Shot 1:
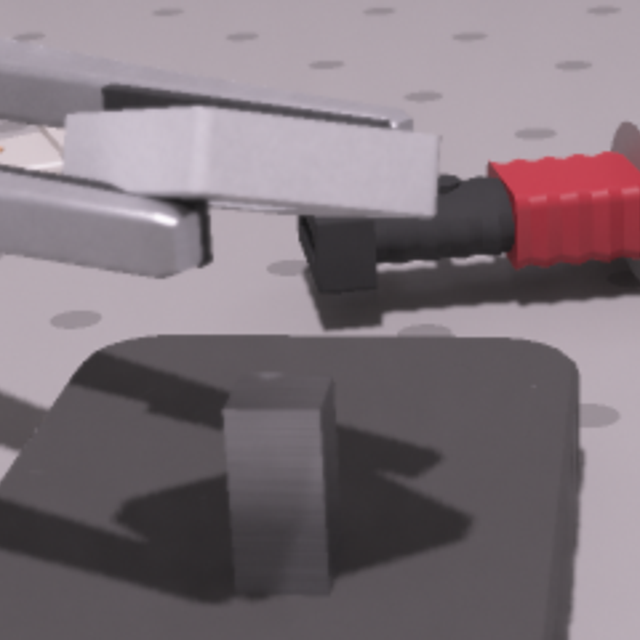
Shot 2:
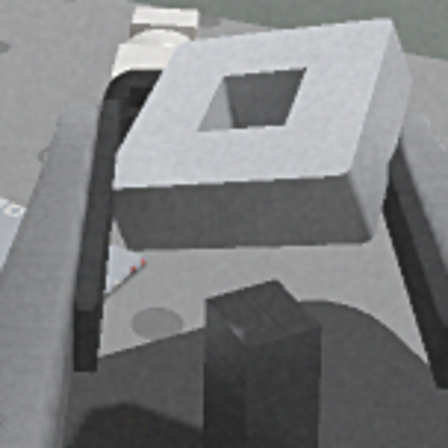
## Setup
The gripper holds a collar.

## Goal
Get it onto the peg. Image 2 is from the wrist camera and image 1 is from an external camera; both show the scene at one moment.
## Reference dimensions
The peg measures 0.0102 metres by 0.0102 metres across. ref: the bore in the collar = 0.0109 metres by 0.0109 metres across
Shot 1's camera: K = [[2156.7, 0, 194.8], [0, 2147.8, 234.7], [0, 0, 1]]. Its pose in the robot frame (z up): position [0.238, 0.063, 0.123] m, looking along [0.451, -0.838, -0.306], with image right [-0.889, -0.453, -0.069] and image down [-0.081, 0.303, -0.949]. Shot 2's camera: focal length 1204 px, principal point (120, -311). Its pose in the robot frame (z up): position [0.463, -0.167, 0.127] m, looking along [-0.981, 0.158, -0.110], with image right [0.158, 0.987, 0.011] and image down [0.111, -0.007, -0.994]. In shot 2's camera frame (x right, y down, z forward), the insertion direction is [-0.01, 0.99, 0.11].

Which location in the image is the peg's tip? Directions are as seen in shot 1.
(279, 391)

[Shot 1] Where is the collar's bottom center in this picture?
(243, 205)

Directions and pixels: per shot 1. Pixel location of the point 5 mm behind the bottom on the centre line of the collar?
(247, 158)

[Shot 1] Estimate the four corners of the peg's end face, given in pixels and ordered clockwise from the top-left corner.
(240, 373), (333, 374), (319, 410), (222, 409)

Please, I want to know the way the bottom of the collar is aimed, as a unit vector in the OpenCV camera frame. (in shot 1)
[-0.08, 1.00, -0.02]

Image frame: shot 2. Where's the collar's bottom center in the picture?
(275, 161)

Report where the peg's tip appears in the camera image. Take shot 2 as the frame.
(262, 311)

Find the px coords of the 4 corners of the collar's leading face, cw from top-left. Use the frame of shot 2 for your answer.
(200, 97), (414, 77), (373, 245), (122, 253)

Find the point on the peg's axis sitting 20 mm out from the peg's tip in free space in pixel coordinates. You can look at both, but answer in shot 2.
(266, 155)

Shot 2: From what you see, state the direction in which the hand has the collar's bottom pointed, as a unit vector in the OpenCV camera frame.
[0.33, 0.92, 0.18]

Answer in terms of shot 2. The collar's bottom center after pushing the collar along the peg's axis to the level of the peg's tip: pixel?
(271, 325)

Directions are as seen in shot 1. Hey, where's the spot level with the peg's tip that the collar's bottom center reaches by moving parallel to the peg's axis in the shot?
(255, 389)

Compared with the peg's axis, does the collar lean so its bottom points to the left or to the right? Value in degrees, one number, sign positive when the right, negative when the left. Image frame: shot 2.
+19.3

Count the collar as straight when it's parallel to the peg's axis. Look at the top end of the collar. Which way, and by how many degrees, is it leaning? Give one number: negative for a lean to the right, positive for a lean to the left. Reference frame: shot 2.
+19.3°

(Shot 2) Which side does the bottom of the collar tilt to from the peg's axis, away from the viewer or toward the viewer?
away

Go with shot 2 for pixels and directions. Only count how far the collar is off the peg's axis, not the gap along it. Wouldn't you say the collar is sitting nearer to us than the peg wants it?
Yes

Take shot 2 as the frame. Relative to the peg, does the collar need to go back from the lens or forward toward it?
Back from the lens, 2.4 mm.

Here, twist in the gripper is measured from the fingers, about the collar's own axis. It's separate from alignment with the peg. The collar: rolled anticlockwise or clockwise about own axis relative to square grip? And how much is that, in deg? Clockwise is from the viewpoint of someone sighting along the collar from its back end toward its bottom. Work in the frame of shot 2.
19.3° clockwise

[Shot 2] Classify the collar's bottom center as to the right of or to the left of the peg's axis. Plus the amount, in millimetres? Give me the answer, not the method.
1.0 mm right

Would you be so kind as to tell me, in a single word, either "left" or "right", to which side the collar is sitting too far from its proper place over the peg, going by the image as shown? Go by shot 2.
right

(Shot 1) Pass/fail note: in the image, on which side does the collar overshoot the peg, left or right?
Left

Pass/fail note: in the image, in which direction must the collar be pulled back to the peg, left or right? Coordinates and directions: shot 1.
Right
